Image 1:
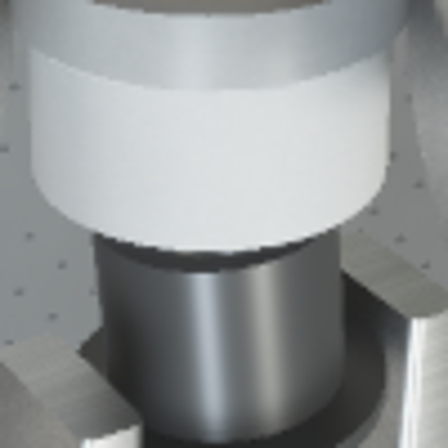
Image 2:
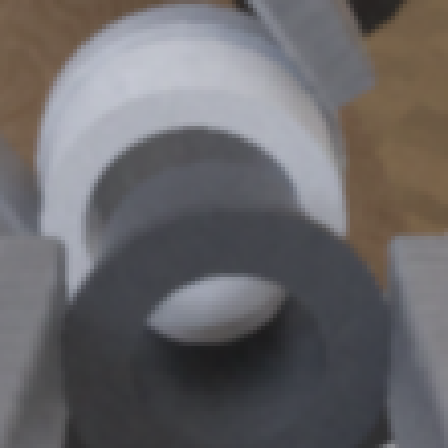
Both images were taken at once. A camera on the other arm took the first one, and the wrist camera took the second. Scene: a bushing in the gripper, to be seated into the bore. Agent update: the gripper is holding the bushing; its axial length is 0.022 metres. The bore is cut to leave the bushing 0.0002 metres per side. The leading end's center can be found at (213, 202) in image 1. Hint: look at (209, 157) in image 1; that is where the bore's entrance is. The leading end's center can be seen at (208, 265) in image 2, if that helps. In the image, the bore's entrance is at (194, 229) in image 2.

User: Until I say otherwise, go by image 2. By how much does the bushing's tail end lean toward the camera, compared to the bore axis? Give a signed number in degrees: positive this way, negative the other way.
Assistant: +1
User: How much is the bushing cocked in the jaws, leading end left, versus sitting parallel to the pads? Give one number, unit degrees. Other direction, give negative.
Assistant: +6
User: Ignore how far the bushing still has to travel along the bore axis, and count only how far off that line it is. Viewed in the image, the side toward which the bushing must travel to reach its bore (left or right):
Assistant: Left
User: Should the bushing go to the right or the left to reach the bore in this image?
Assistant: The left
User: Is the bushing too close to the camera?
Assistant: No.
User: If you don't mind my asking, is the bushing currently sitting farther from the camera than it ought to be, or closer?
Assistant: farther
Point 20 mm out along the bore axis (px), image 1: (209, 333)
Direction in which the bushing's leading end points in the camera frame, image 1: [-0.07, -0.90, -0.43]
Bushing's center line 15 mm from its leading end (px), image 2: (222, 329)
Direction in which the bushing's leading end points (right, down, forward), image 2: [-0.12, -0.43, 0.89]
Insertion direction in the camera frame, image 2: [-0.06, -0.45, 0.89]
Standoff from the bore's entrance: 6.2 mm
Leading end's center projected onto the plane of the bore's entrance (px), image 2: (207, 240)
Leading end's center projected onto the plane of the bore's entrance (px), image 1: (213, 147)
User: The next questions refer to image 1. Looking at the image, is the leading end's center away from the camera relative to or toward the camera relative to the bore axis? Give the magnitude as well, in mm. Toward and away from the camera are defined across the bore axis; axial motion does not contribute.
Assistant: 2.0 mm away
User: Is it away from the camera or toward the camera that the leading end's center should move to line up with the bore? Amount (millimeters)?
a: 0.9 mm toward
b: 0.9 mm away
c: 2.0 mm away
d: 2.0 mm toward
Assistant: d
